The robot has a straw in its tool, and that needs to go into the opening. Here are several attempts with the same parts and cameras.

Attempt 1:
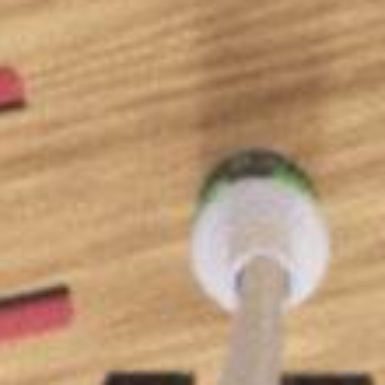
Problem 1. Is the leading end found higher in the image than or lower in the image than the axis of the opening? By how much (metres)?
higher, 0.0046 m

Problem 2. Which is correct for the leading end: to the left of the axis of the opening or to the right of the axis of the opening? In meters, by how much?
right, 0.0002 m

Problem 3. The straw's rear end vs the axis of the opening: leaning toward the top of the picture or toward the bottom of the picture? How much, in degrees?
up, 6 degrees

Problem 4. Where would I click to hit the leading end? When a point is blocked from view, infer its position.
[264, 273]

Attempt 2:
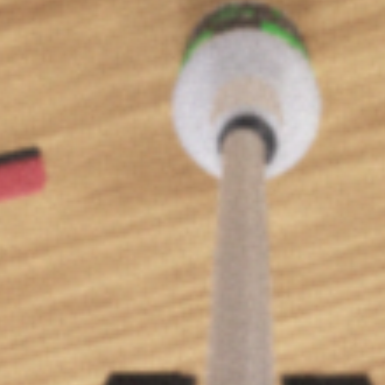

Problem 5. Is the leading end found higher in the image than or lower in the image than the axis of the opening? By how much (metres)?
lower, 0.0012 m

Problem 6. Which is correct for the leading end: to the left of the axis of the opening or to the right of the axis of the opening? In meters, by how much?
left, 0.0009 m

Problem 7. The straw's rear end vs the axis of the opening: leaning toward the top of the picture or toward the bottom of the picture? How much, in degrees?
down, 1 degree

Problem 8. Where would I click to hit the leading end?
[243, 150]

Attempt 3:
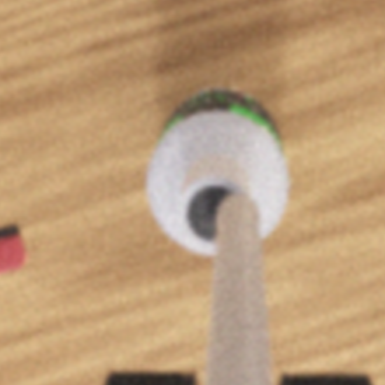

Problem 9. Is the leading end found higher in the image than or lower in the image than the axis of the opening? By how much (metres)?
higher, 0.0010 m

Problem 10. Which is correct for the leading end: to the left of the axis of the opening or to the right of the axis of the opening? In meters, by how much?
right, 0.0052 m

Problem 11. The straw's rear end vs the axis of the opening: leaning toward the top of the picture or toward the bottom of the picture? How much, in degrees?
0 degrees

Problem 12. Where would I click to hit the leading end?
[238, 214]

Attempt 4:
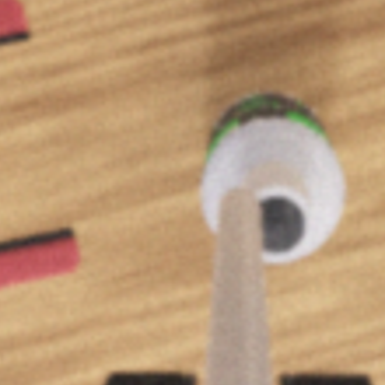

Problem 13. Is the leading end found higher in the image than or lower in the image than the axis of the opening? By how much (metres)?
higher, 0.0039 m

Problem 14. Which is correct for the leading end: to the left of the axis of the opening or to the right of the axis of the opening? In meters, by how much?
left, 0.0082 m

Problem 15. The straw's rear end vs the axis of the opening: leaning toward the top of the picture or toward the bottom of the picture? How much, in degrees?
0 degrees

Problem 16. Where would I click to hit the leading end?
[238, 207]

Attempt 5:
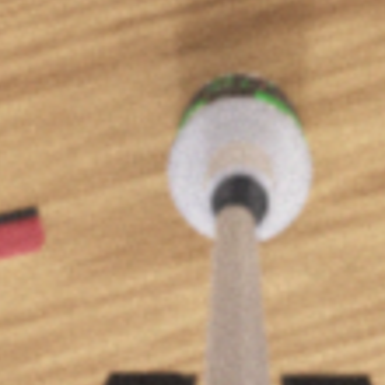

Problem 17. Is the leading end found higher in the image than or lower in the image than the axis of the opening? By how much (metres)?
lower, 0.0046 m

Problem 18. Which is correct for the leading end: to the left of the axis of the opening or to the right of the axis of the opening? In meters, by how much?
left, 0.0011 m

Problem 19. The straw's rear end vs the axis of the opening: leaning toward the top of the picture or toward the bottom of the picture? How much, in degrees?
up, 2 degrees

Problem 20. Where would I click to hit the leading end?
[234, 227]

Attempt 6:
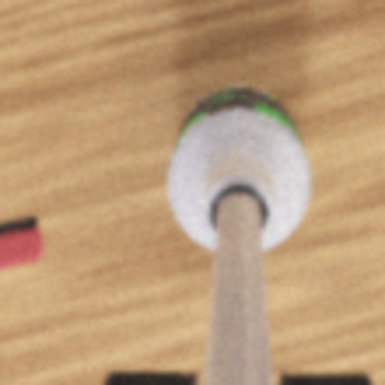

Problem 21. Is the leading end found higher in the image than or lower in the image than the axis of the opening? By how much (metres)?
0.0000 m

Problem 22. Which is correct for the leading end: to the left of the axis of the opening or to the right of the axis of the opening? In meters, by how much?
0.0000 m

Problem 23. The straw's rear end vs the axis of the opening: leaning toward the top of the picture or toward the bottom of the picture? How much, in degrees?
0 degrees

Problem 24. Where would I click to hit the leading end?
[238, 214]
